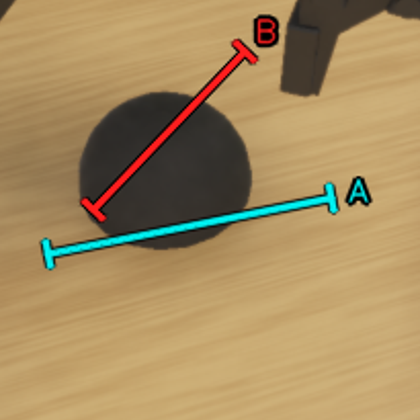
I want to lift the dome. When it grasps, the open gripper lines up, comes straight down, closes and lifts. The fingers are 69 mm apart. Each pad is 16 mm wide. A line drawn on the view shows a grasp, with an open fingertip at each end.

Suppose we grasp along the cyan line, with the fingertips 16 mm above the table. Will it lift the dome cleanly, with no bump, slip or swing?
No.
